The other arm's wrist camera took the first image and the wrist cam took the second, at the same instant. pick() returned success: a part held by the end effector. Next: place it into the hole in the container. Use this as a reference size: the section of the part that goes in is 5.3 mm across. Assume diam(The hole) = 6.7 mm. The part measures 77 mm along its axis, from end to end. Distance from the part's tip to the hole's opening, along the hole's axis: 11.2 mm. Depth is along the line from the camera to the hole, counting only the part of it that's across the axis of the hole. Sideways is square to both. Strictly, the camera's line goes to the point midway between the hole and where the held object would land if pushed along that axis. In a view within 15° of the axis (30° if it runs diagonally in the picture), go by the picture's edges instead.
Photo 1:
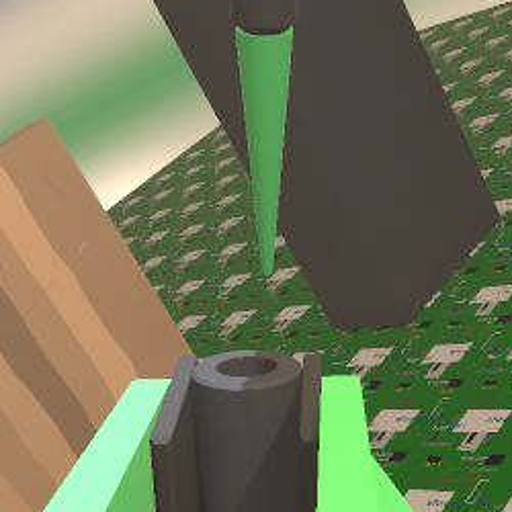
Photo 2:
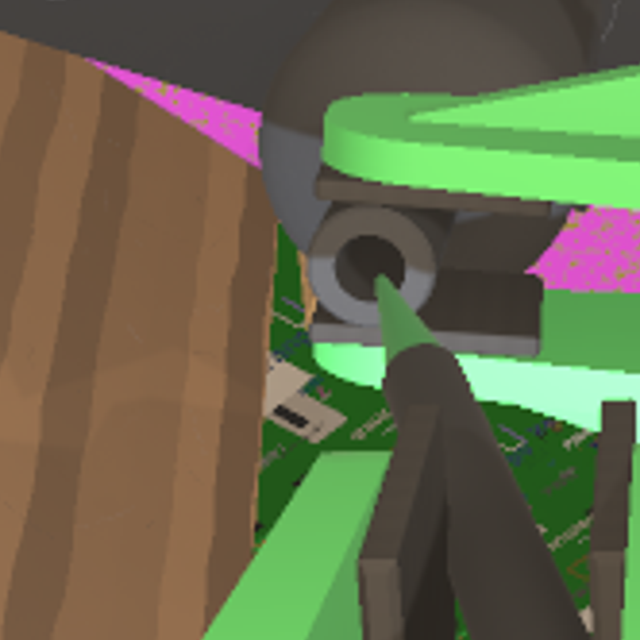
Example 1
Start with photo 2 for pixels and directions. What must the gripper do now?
Tilt the part's tail end 13 deg to the left and 7 deg further from the camera, pivoting on its tip. Move the part 1 mm to the left and 3 mm further from the camera. Then push it straight in.

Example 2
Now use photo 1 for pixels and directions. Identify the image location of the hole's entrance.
x=246, y=366

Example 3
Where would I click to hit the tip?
x=267, y=272

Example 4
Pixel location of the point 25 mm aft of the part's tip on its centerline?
x=264, y=33

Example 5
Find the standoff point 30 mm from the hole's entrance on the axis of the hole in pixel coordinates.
x=232, y=86

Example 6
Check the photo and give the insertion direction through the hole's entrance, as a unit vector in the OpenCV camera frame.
[0.02, 0.96, 0.28]

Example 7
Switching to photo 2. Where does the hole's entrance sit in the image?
x=370, y=268

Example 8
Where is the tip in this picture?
x=381, y=280

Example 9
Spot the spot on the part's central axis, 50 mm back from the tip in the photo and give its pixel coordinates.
x=474, y=504

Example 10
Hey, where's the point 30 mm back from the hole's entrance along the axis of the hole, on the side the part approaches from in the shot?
x=317, y=388

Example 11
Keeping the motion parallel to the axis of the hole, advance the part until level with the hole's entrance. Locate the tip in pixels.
x=397, y=242

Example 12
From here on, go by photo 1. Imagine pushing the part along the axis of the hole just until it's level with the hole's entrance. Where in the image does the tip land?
x=271, y=373
